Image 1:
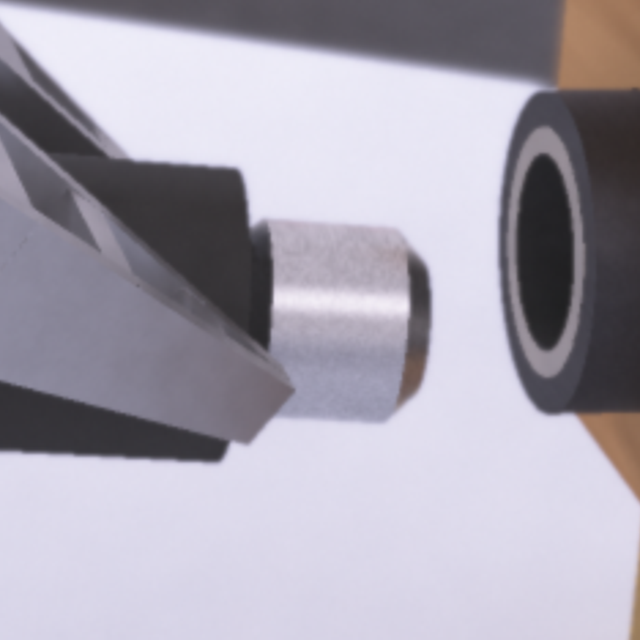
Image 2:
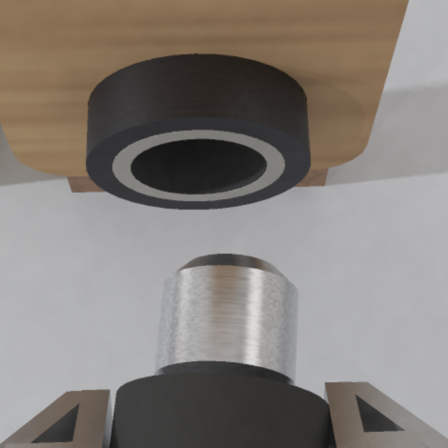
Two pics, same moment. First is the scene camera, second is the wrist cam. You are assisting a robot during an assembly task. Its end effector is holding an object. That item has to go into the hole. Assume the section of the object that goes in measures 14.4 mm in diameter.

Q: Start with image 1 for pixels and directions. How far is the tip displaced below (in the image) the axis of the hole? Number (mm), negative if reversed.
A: 5
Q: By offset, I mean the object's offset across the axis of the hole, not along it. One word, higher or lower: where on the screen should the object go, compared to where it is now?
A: higher
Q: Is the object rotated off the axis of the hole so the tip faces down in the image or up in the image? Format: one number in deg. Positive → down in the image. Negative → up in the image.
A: 5
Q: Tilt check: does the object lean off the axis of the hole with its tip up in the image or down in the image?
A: down
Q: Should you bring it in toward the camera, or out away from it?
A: Out away from it
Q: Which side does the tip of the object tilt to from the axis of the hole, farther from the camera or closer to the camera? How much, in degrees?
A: 4° closer
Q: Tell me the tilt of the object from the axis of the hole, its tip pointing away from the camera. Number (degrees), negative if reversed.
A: -4
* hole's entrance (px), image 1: (544, 252)
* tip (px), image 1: (417, 327)
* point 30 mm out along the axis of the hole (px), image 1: (143, 259)
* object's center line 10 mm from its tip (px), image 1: (281, 318)
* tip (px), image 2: (232, 271)
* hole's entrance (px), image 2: (199, 168)
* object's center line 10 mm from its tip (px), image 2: (225, 364)
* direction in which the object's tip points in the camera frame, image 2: [0.06, -0.86, 0.51]
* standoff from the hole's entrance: 10 mm
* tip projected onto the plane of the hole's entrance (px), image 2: (229, 183)
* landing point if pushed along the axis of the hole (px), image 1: (552, 324)
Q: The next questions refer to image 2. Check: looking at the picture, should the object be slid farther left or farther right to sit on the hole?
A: Farther left
